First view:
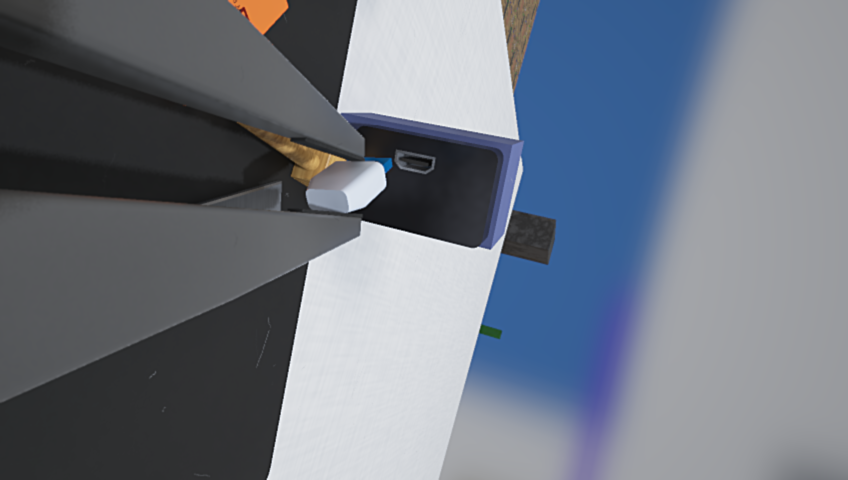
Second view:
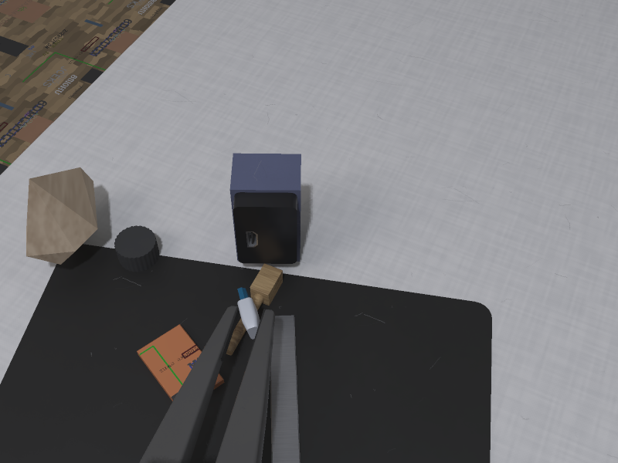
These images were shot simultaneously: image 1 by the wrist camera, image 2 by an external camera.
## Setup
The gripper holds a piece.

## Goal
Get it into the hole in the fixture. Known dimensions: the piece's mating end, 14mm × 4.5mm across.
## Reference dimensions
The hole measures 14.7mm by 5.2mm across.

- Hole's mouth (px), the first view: [414, 162]
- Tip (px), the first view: [372, 164]
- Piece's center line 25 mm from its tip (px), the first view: [333, 196]
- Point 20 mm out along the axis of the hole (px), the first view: [395, 167]
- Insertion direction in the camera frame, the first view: [0.33, -0.22, 0.92]
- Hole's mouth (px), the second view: [252, 239]
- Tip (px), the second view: [243, 293]
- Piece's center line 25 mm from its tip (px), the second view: [253, 328]
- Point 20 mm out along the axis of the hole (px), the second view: [250, 265]
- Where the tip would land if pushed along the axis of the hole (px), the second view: [247, 239]
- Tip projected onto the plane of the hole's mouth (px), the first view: [415, 154]

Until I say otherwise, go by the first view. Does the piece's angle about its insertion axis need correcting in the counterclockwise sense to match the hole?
No.

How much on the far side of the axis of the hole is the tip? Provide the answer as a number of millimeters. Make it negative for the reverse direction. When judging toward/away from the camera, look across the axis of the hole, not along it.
-1.5

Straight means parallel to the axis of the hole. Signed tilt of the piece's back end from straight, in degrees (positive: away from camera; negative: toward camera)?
+7°

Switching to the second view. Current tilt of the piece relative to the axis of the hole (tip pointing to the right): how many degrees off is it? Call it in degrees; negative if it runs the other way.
-16

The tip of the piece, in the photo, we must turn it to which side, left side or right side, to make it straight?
right
